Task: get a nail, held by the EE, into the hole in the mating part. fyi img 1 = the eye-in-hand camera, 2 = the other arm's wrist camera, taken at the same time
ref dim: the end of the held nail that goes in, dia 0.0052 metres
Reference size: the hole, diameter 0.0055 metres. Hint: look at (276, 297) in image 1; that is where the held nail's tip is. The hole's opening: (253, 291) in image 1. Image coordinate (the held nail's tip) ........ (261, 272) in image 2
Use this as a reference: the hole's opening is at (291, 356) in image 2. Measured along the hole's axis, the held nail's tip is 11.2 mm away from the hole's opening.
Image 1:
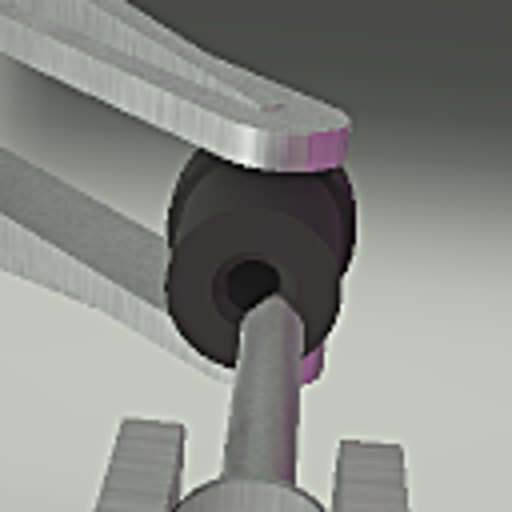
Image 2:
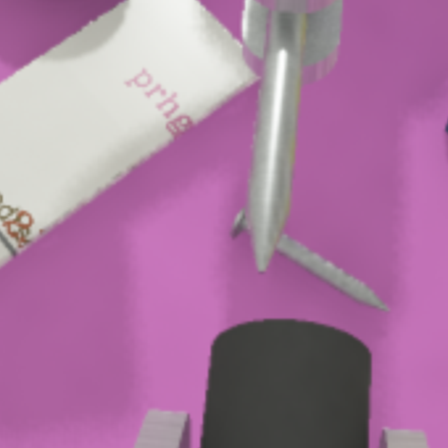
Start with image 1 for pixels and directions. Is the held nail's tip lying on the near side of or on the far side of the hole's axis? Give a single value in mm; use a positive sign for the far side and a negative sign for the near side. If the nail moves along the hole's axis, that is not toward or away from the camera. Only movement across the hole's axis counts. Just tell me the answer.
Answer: -4

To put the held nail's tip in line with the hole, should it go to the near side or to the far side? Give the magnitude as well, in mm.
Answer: 4 mm to the far side

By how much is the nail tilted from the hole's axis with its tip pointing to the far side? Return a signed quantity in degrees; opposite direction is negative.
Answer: 0
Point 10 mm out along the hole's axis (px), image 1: (247, 331)
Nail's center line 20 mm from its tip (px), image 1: (266, 392)
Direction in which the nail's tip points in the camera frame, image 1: [0.02, -0.19, 0.98]
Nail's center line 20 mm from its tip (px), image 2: (275, 130)
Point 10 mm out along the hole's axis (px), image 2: (297, 274)
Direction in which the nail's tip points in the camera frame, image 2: [-0.05, 0.79, -0.61]
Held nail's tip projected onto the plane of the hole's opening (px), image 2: (252, 362)
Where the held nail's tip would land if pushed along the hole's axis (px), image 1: (280, 254)
